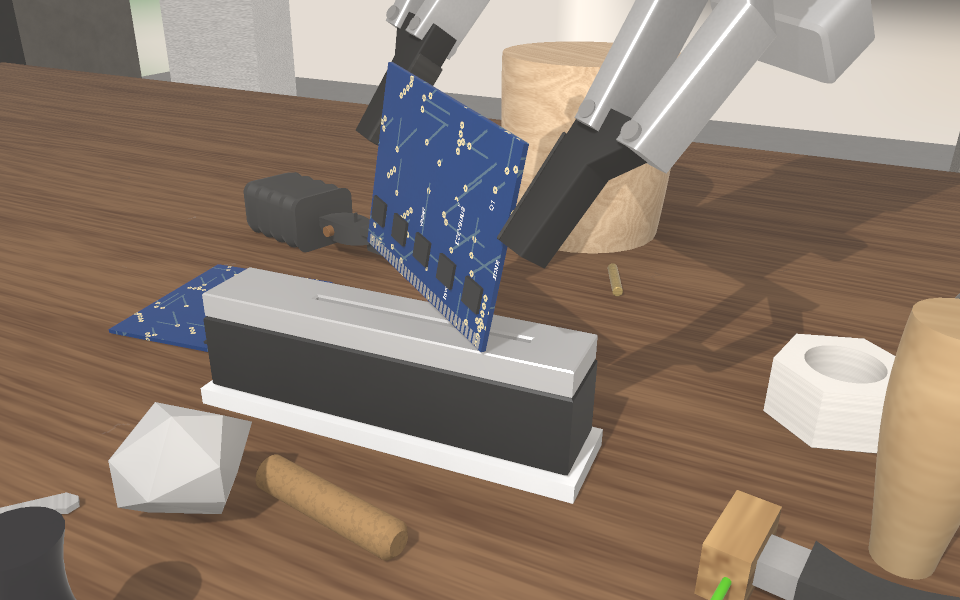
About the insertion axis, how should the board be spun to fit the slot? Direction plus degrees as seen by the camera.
CCW 34°
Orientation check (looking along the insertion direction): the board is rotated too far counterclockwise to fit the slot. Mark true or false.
False
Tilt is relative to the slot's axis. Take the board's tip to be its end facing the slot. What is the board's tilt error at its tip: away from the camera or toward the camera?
The tip is off by 4° away from the camera.
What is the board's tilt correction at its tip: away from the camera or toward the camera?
The tip needs 4° toward the camera.
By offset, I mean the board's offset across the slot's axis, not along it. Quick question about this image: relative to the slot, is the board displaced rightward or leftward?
It's displaced rightward.
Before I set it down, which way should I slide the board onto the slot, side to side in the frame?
Left
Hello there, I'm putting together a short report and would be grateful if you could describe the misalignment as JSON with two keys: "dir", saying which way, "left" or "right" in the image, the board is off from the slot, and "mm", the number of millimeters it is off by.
{"dir": "right", "mm": 1.0}
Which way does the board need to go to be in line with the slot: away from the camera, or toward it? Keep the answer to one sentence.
It needs to go toward the camera.
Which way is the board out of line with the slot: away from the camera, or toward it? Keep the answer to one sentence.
It is out of line away from the camera.
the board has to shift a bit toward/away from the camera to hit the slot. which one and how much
toward, 6.6 mm
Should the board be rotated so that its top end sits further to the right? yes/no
no
